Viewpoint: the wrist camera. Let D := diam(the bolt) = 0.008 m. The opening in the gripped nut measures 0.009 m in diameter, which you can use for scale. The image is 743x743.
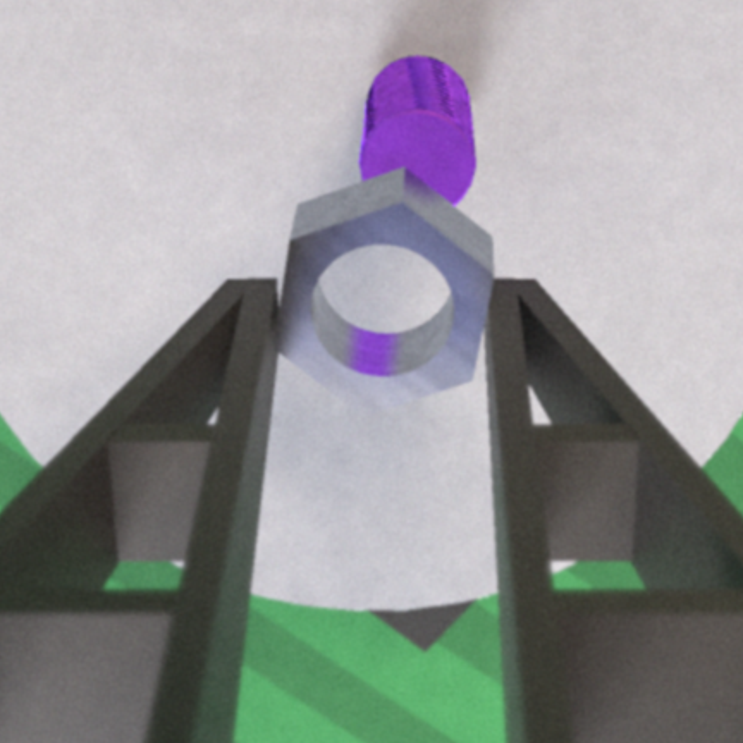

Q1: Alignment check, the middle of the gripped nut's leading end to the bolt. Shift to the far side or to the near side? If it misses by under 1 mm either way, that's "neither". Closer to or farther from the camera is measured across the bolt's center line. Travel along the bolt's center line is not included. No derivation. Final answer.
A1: near side
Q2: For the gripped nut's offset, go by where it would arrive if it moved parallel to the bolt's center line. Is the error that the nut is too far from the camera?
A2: Yes
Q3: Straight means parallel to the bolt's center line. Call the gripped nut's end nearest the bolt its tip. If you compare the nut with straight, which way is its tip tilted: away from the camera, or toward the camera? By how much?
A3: Toward the camera, 3.1 degrees
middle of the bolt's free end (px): (417, 166)
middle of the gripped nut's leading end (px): (386, 270)
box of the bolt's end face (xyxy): [360, 110, 474, 220]
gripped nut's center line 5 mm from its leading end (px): (383, 300)
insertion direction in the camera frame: [0.00, -0.37, 0.93]
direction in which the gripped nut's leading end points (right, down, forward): [0.02, -0.42, 0.91]
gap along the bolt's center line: 5 mm
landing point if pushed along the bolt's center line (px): (387, 246)
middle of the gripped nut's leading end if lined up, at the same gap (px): (417, 187)
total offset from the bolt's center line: 6 mm
